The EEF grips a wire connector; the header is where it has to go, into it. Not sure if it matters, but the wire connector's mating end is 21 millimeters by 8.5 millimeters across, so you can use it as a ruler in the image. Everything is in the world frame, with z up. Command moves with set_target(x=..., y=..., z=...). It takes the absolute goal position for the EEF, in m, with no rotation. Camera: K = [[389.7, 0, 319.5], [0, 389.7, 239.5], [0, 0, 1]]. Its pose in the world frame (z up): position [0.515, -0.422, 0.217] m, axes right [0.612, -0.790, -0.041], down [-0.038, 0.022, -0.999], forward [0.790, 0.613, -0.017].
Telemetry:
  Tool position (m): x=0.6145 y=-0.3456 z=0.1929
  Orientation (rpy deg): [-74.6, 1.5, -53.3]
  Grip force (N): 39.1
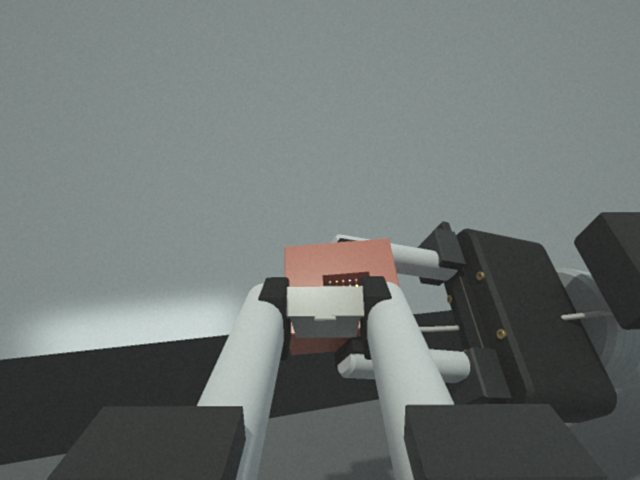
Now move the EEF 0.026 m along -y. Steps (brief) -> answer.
Now at x=0.6145 y=-0.3456 z=0.1929
Move by x=0.0000 y=-0.0260 z=0.0000
x: 0.6145 + 0.0000 = 0.6145
y: -0.3456 - 0.0260 = -0.3716
z: 0.1929 + 0.0000 = 0.1929
Answer: set_target(x=0.6145, y=-0.3716, z=0.1929)

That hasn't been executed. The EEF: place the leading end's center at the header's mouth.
set_target(x=0.6515, y=-0.3302, z=0.2033)
